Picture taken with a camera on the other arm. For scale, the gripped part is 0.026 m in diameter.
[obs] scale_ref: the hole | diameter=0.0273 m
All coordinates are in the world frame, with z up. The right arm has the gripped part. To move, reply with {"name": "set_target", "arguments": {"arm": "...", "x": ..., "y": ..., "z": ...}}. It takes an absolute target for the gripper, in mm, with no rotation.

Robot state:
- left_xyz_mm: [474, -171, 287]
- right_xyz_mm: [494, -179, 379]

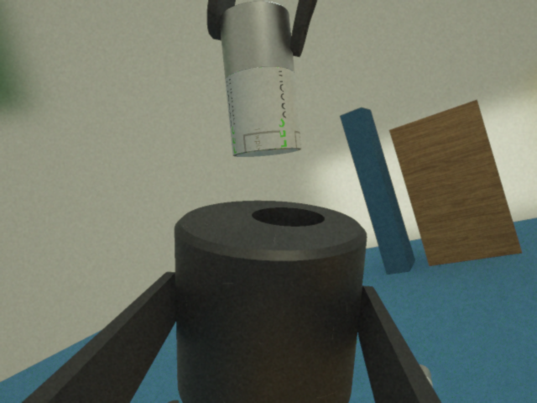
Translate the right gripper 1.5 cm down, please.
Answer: {"name": "set_target", "arguments": {"arm": "right", "x": 494, "y": -179, "z": 364}}
